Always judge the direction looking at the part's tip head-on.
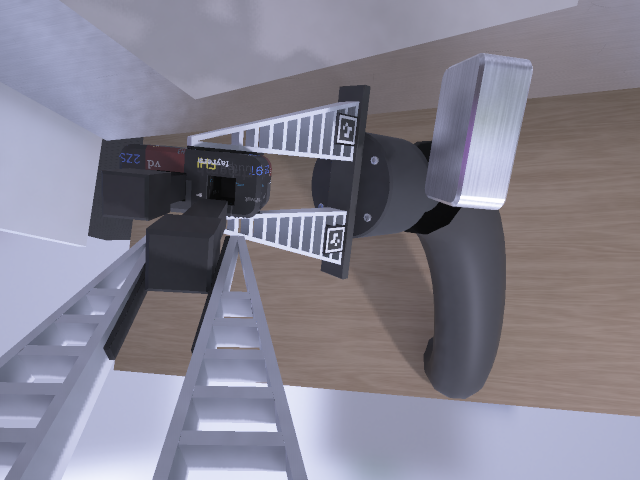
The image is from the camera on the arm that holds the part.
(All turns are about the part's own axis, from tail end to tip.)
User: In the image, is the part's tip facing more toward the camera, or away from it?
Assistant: away
